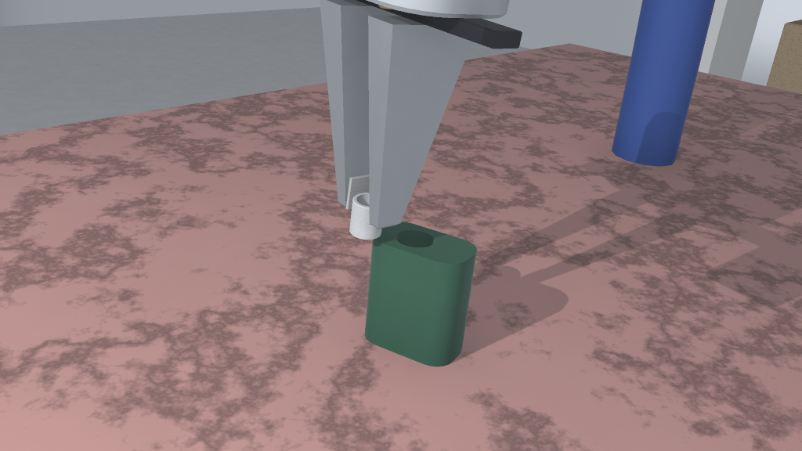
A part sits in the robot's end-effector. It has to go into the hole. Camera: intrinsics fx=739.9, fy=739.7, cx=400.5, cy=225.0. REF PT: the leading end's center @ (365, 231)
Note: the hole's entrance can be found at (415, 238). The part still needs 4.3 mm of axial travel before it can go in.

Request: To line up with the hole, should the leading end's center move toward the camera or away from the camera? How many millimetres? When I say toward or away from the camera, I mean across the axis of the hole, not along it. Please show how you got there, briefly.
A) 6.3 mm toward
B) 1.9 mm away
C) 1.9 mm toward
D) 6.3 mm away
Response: Leading end at (365, 231), hole at (415, 238)
Gap along the axis ≈ 4.3 mm
Pushed straight in, it lands at (364, 239)
Its miss has a component of 5.9 px toward the camera
Scale that way ≈ 0.94 px/mm
Offset = 5.9 / 0.94 = 6.3 mm
So: D

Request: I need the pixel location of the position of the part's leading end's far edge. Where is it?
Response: (366, 223)

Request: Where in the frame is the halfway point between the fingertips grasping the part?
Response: (368, 214)

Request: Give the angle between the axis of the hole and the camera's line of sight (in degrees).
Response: 65 degrees

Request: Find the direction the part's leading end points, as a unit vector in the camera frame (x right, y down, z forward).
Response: [-0.12, 0.85, 0.50]
